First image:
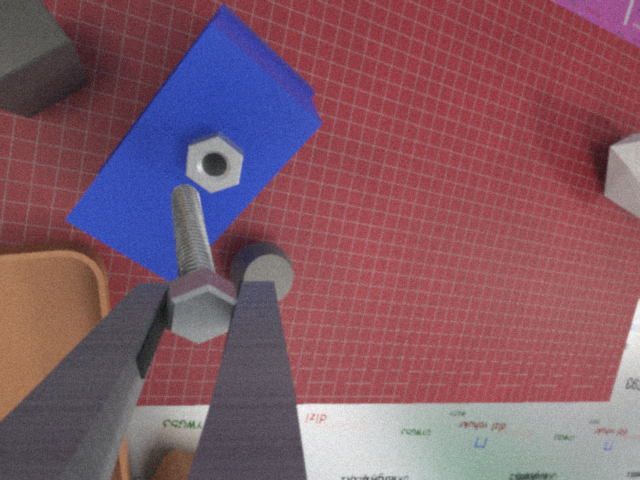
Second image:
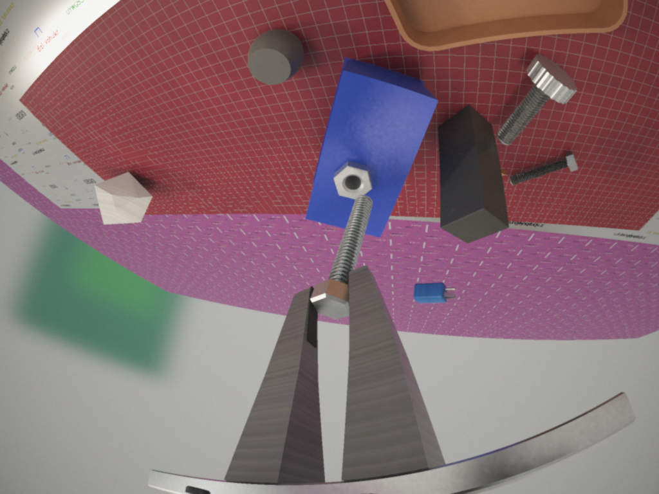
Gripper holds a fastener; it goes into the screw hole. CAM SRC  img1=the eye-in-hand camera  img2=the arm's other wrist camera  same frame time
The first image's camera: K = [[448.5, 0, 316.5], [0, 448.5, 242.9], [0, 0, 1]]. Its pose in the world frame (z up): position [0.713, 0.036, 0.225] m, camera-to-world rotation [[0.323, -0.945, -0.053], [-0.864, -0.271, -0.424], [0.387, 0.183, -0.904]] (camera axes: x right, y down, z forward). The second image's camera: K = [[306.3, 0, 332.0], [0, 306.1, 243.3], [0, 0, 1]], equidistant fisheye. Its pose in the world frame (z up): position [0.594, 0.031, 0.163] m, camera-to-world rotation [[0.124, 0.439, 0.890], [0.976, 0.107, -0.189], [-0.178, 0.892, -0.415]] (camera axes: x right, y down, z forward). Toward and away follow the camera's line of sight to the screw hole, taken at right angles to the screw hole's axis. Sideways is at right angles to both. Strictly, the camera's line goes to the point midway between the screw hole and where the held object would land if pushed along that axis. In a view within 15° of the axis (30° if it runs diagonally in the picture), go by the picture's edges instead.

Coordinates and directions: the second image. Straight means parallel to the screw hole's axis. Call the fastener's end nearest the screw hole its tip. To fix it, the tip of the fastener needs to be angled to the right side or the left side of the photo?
It needs to be angled to the left side.
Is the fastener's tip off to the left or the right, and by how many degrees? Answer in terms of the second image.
The right, 10°
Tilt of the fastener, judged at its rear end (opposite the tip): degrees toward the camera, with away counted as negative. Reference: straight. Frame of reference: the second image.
-5°
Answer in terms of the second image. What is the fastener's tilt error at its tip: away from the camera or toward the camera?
The tip is off by 5° toward the camera.
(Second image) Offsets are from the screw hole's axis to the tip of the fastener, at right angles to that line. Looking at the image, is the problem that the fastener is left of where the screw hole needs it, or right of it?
It's right of it.
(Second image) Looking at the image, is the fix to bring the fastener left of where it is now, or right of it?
The fix is to bring it left.
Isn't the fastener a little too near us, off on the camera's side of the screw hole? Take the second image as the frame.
Yes
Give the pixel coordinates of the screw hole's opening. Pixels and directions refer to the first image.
(213, 166)
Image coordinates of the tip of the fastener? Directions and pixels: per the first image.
(184, 196)
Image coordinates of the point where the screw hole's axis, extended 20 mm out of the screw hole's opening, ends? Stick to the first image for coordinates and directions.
(208, 190)
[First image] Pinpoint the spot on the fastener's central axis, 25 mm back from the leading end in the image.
(191, 237)
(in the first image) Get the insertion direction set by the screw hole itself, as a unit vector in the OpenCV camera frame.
[-0.11, -0.51, 0.85]
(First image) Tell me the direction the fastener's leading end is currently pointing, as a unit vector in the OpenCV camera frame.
[-0.30, -0.49, 0.82]
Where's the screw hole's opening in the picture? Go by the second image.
(352, 183)
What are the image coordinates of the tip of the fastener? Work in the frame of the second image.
(364, 201)
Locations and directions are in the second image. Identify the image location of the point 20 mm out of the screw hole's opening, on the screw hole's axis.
(351, 205)
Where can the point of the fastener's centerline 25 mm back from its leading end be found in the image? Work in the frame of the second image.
(352, 240)
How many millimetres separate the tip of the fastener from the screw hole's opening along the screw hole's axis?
22.0 mm
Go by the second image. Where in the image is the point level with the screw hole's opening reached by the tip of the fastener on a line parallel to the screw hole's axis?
(364, 178)
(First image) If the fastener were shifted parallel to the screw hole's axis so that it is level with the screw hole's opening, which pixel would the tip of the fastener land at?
(194, 168)
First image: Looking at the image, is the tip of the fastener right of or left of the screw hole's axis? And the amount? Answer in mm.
5.9 mm left
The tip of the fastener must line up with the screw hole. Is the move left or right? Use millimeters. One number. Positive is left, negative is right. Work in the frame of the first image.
-5.9
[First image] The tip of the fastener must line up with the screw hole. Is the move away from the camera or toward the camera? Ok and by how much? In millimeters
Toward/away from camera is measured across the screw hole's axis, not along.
2.8 mm toward
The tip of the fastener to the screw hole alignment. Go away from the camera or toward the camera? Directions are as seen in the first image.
toward
